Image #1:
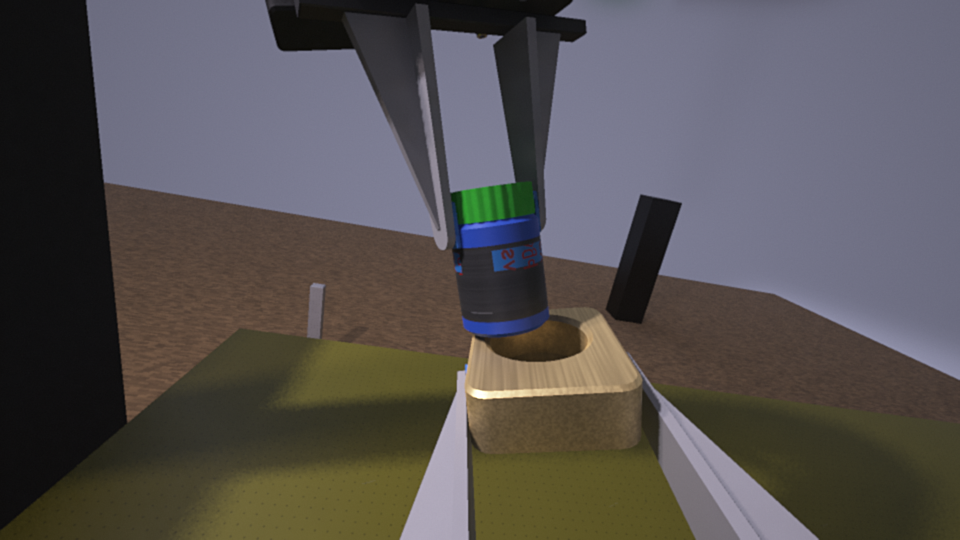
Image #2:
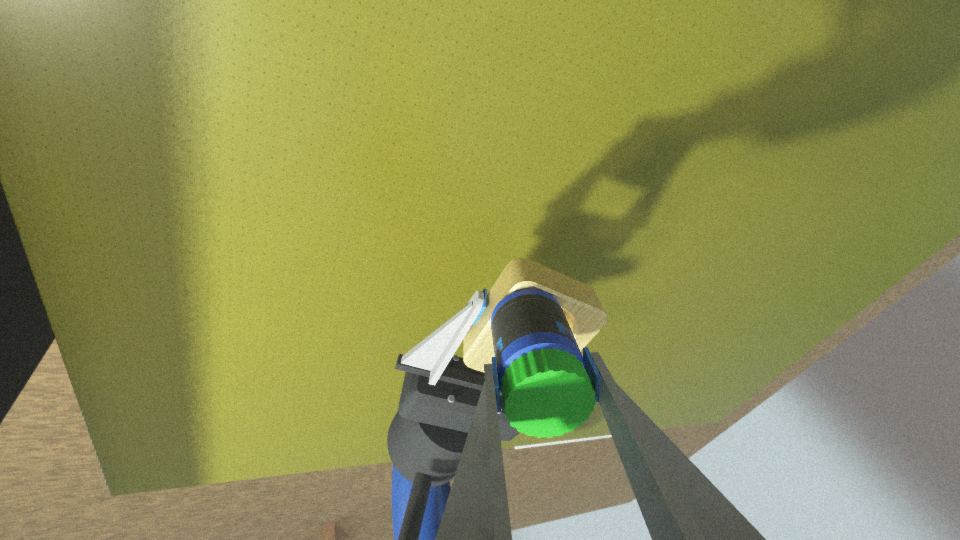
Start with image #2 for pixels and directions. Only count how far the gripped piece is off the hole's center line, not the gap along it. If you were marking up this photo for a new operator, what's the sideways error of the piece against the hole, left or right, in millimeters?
Left, 3.3 mm
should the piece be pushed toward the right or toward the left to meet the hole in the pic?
toward the right
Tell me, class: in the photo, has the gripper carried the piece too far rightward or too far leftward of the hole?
It has carried it too far leftward.
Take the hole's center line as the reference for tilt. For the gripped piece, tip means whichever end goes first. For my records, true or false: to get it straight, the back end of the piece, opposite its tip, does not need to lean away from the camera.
False
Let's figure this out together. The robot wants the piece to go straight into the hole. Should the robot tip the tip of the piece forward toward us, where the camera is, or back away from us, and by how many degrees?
Forward toward us, 6 degrees.
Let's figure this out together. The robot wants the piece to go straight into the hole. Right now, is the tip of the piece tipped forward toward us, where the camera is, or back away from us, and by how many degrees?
Back away from us, 6 degrees.
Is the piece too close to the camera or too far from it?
Too close
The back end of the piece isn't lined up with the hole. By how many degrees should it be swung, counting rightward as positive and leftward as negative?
-2°
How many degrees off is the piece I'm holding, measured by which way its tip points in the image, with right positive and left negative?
-2°
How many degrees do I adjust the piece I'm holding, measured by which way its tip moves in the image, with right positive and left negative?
2°
